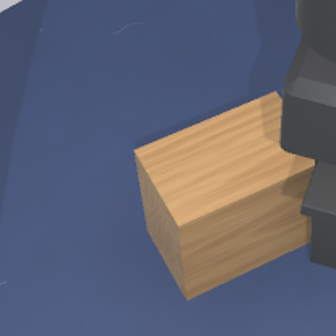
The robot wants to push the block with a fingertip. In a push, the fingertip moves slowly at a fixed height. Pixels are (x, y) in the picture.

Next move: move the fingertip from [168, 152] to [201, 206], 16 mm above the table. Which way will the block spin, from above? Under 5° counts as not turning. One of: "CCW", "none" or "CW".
CCW
